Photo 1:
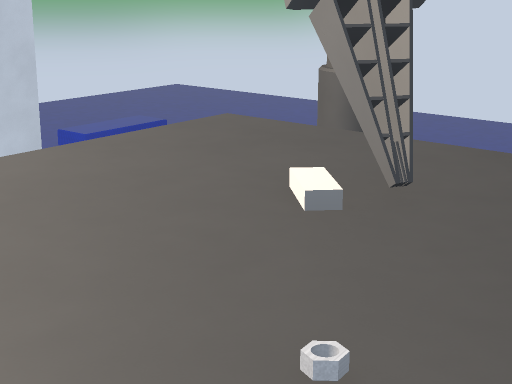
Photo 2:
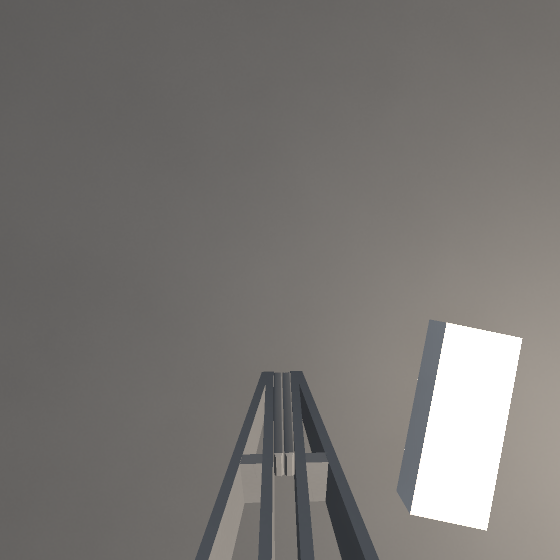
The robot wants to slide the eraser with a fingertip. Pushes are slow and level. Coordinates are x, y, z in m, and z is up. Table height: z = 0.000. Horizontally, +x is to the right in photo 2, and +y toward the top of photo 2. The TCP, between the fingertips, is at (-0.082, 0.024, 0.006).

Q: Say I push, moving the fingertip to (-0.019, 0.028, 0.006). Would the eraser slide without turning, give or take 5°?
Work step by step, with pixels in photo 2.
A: The push goes from (282, 381) to (514, 365).
In photo 2, it goes mostly right.
The center of mass is at (456, 418).
The push's line passes above the center of mass.
Pushing right, above the center of mass, turns it clockwise.
Answer: No.

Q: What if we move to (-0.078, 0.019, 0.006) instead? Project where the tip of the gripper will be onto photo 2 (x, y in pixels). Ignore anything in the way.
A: (296, 399)
